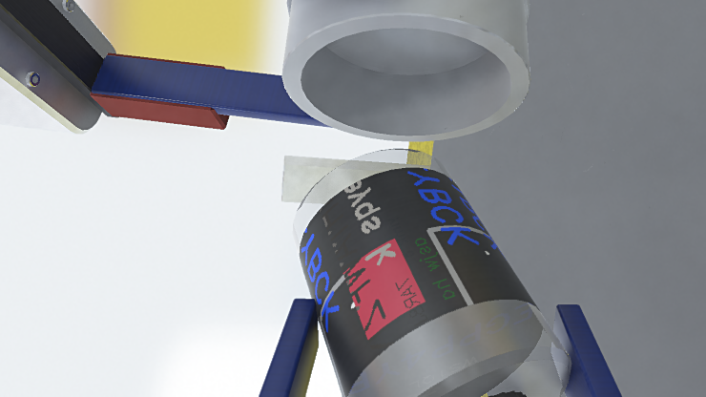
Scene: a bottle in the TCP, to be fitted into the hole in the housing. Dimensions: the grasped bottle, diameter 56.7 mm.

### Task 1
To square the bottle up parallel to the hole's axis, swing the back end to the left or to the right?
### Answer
left

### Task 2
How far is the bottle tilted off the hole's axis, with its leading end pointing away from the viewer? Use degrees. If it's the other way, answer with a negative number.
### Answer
26

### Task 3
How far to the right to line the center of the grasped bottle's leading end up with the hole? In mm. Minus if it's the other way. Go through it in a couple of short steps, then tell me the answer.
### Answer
Leading end at (374, 210), hole at (406, 91)
Gap along the axis ≈ 26.0 mm
Pushed straight in, it lands at (377, 140)
Its miss has a component of 26.4 px to the left
Scale that way ≈ 3.03 px/mm
Offset = 26.4 / 3.03 = 8.7 mm
So: 8.7

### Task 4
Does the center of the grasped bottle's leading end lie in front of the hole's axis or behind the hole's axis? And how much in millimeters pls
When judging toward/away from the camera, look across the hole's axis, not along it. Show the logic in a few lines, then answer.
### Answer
Leading end at (374, 210), hole at (406, 91)
Gap along the axis ≈ 26.0 mm
Pushed straight in, it lands at (377, 140)
Its miss has a component of 50.5 px away from the viewer
Scale that way ≈ 1.38 px/mm
Offset = 50.5 / 1.38 = 36.6 mm
So: behind, 36.6 mm

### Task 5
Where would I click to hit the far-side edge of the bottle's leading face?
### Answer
(384, 255)

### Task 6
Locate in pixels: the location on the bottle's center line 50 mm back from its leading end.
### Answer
(433, 335)

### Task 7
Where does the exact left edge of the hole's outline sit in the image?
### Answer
(301, 86)

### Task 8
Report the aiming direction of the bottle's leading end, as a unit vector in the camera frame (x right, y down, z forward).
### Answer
[-0.37, -0.61, 0.70]

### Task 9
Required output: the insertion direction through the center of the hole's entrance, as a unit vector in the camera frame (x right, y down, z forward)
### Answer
[0.02, -0.91, 0.41]
